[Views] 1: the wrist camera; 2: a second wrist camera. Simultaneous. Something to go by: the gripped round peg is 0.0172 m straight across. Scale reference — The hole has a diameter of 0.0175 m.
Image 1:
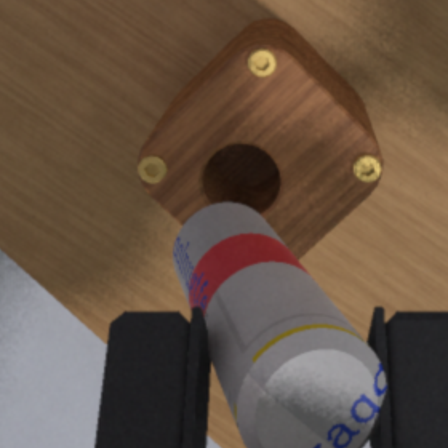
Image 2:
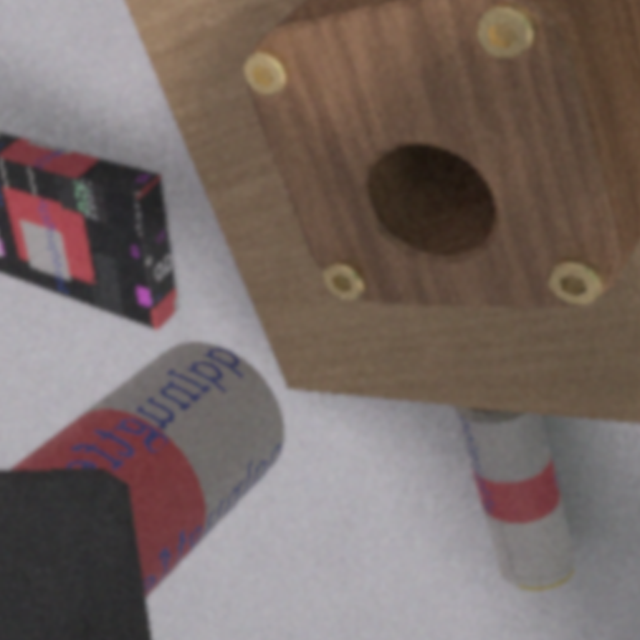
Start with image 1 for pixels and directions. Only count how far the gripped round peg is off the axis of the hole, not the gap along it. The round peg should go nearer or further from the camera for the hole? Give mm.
Further, 3 mm.
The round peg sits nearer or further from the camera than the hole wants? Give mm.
Nearer, 3 mm.
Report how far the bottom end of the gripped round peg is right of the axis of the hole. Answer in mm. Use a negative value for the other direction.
-1
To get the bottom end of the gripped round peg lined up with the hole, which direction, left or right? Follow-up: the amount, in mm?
right, 1 mm
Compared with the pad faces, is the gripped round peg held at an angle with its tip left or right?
left
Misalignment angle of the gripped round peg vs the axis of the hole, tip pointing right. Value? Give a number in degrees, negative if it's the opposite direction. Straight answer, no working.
-15
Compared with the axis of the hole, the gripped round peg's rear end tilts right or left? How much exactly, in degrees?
right, 15 degrees
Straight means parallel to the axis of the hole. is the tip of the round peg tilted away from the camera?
yes
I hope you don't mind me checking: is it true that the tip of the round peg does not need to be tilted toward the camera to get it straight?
No
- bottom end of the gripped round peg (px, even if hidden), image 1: (222, 249)
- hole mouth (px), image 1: (241, 182)
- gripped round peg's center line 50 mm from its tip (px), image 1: (305, 389)
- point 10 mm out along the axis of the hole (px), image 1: (238, 197)
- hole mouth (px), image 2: (426, 204)
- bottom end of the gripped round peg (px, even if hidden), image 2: (219, 406)
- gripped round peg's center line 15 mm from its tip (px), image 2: (148, 469)
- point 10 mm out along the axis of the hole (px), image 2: (392, 245)
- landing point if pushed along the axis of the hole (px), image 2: (404, 191)
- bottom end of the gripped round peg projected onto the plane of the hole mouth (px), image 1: (240, 168)
